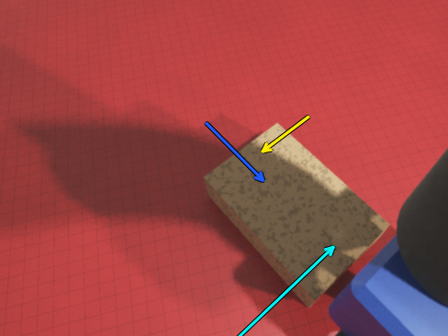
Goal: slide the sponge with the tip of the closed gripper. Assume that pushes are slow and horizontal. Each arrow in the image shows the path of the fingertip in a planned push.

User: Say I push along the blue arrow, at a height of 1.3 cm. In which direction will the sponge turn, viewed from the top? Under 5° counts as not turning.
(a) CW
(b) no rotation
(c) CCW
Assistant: b
